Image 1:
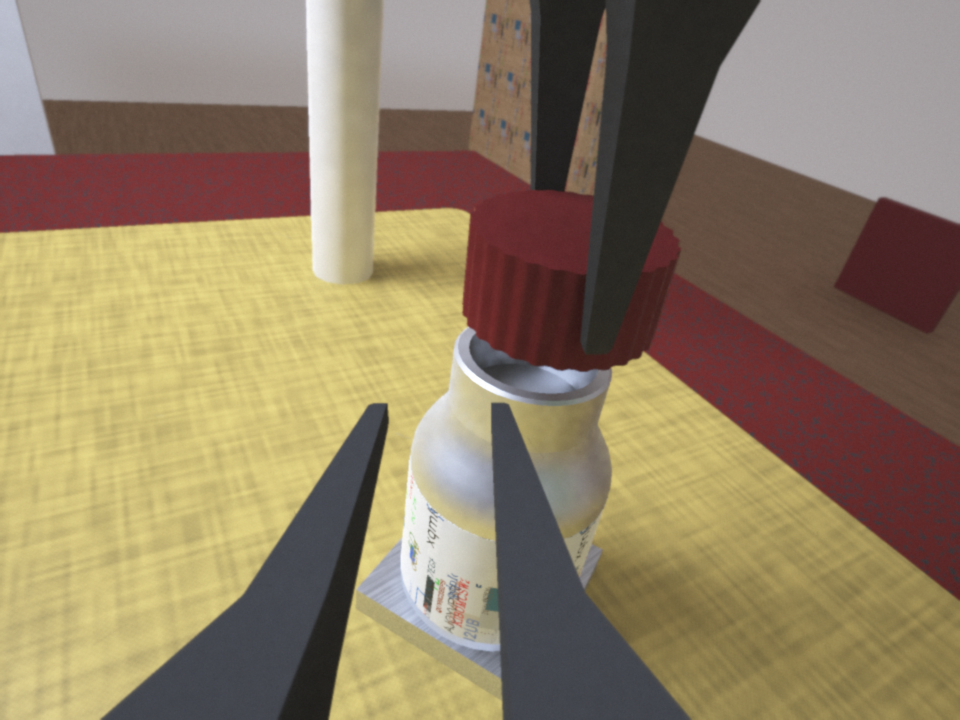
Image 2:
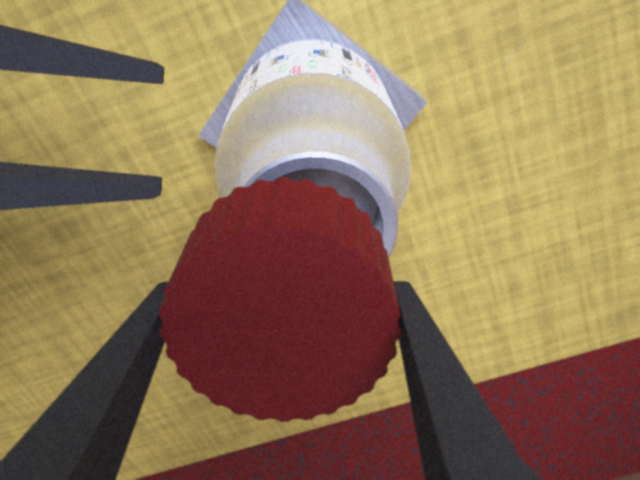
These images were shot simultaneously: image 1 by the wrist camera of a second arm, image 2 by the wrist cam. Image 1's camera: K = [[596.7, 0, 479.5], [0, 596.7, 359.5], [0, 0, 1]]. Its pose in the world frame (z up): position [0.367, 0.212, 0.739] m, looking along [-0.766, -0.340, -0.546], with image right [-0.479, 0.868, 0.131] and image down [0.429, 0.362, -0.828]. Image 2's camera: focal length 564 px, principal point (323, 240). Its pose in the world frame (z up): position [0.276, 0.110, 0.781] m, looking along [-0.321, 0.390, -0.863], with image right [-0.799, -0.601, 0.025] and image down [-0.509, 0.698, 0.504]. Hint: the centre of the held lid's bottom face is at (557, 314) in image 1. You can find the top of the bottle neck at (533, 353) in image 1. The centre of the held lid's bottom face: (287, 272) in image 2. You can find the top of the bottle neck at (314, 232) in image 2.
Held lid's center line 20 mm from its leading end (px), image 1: (571, 242)
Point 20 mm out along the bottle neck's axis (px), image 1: (547, 289)
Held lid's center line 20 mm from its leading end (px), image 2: (281, 322)
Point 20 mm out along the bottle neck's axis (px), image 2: (315, 274)
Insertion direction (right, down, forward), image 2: [-0.03, -0.50, 0.86]
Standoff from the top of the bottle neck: 16 mm
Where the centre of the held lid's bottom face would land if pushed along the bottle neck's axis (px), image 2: (288, 238)
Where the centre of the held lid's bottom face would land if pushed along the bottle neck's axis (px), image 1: (545, 367)
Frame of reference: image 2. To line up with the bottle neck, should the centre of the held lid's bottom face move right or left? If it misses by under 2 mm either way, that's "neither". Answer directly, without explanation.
Right
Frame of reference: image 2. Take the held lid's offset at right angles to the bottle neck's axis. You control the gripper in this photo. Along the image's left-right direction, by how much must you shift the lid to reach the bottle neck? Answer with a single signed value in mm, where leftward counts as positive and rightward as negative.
-7 mm
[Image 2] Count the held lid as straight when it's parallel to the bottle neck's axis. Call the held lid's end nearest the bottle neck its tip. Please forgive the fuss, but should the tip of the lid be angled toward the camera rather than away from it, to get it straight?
Yes
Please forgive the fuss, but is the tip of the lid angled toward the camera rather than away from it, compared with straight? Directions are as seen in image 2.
No
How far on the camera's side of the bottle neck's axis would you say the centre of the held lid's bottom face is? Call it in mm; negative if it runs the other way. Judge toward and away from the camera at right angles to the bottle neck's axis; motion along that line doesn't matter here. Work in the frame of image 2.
-2
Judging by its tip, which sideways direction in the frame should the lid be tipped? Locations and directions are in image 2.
Left
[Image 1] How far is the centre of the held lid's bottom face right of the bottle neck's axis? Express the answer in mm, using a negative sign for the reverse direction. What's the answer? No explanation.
4
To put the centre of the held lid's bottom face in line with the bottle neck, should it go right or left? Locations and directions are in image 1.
Left
